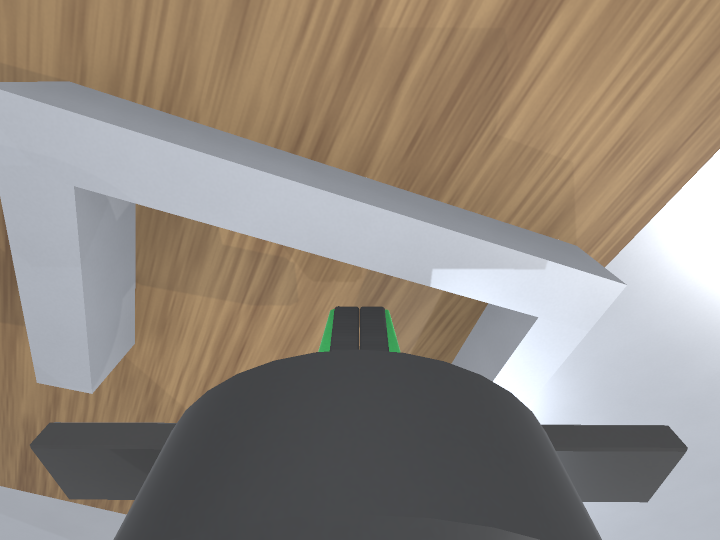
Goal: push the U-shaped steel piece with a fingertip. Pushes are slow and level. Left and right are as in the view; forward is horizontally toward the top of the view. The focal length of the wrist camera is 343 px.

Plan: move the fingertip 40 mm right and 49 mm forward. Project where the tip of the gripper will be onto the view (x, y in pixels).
[511, 183]

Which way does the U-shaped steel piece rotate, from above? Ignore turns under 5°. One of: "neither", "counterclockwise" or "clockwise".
counterclockwise
